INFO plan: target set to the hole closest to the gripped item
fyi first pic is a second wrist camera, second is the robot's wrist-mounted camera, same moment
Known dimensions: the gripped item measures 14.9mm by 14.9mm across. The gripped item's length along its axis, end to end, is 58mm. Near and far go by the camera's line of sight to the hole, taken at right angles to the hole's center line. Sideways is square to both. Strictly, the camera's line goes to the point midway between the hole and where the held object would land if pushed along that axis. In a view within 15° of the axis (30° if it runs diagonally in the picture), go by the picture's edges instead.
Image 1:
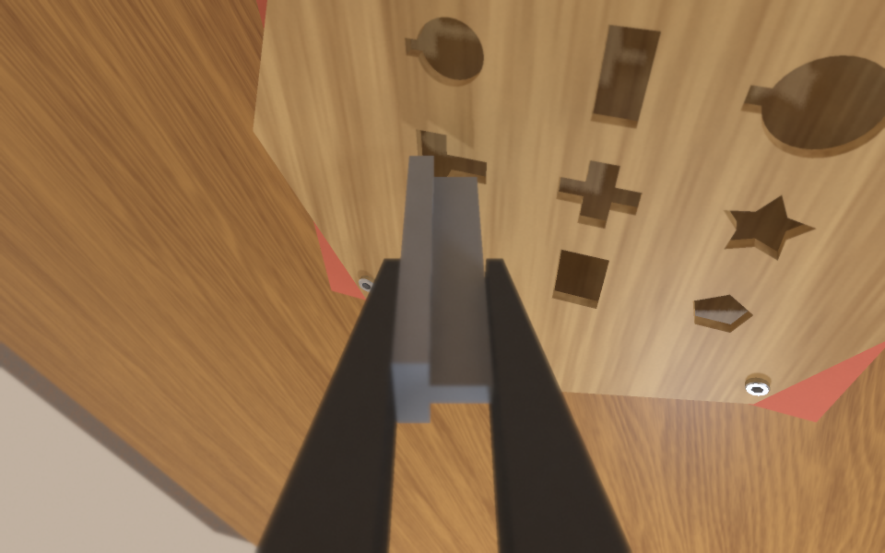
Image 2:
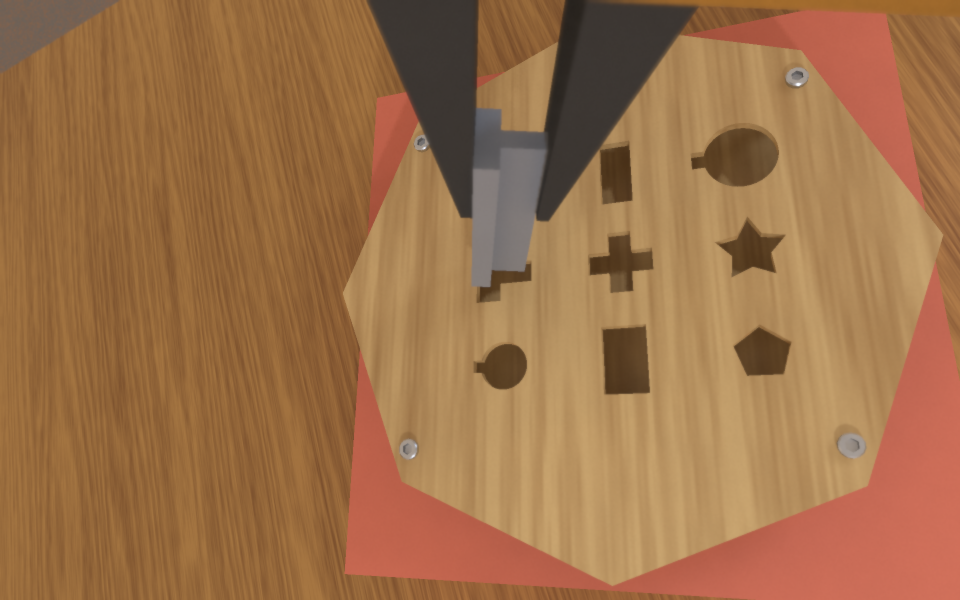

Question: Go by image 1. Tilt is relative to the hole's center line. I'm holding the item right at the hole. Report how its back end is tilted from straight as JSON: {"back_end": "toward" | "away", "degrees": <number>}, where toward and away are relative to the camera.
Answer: {"back_end": "toward", "degrees": 14.0}
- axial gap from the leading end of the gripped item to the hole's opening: 7.4 mm
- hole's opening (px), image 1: (451, 166)
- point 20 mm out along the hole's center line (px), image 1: (420, 221)
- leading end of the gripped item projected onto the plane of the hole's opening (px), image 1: (454, 165)
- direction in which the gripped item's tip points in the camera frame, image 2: [-0.02, 0.38, 0.93]
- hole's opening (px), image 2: (503, 273)
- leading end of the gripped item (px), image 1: (443, 184)
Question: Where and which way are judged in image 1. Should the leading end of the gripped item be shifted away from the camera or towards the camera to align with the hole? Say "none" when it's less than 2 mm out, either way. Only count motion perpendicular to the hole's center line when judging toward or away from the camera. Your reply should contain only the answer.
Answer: none
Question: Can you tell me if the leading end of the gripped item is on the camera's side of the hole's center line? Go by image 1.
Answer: yes
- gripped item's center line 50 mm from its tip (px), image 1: (443, 355)
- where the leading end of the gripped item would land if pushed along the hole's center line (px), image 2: (506, 271)
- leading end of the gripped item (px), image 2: (498, 263)
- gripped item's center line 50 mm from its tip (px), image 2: (509, 162)
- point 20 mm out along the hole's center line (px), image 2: (482, 250)
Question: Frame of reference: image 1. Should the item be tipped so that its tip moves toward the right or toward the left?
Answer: Its tip should move toward the right.
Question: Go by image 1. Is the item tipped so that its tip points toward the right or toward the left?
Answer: Its tip points toward the left.
